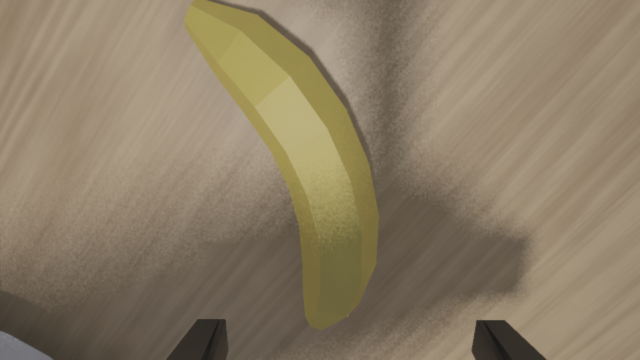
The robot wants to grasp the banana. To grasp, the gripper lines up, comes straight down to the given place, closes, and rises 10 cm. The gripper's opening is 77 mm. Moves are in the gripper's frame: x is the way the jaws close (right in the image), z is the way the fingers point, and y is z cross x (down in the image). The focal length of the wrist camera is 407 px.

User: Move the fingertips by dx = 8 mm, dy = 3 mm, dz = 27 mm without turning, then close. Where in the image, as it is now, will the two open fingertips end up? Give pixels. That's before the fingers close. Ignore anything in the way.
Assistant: [263, 289] and [466, 290]

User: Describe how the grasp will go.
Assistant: It's held firmly, and lifts cleanly.

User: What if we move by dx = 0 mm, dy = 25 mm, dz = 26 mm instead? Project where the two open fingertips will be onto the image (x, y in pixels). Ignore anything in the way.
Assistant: [246, 339] and [441, 339]

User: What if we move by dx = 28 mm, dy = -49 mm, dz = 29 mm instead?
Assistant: [317, 156] and [545, 157]

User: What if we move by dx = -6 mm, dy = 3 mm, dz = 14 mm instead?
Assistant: [218, 312] and [440, 313]
